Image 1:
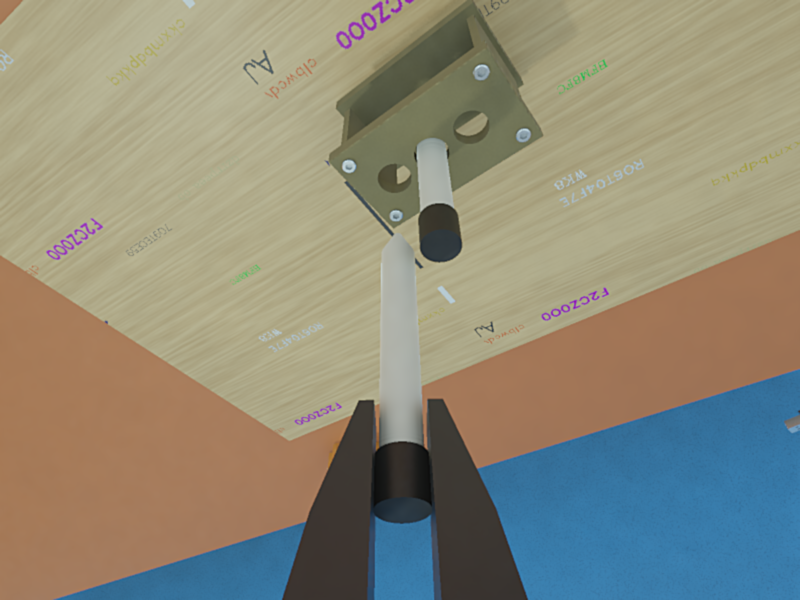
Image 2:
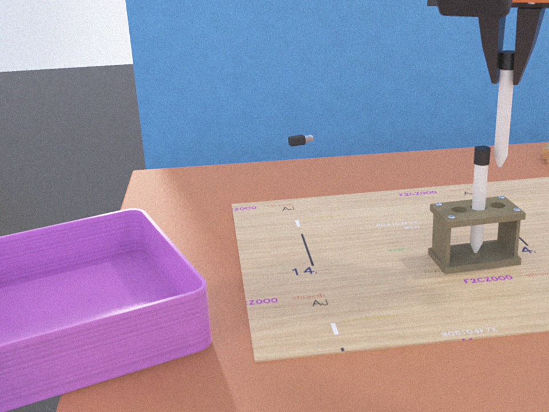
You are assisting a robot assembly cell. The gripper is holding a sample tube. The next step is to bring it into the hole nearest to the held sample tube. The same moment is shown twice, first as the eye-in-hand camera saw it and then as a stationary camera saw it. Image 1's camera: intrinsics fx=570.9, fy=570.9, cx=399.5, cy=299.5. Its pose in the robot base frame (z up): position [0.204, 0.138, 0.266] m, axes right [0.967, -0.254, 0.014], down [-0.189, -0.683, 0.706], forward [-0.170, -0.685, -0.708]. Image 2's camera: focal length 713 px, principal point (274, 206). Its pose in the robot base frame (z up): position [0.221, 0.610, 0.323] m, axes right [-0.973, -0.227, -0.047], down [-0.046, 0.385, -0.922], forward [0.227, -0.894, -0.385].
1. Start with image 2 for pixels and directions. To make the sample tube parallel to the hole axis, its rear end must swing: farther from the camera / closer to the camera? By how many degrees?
0.0 deg
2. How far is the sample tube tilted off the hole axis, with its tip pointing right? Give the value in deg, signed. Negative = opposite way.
0.0
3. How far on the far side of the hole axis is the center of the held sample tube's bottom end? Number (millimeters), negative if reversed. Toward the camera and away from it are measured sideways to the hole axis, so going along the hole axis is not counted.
0.1
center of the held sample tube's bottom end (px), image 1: (397, 236)
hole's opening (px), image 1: (394, 178)
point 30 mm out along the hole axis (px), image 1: (395, 227)
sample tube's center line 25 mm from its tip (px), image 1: (398, 287)
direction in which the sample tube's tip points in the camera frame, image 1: [-0.01, -0.71, 0.71]
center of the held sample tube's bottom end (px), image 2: (499, 166)
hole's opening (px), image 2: (497, 205)
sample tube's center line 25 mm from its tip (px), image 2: (501, 138)
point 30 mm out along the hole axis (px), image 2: (500, 172)
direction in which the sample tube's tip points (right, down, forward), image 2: [0.05, 0.92, 0.39]
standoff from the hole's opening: 34.8 mm
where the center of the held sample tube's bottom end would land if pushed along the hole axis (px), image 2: (496, 205)
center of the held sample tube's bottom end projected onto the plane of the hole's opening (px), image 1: (396, 178)
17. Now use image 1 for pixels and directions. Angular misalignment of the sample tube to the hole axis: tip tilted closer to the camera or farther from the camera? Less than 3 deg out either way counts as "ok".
ok
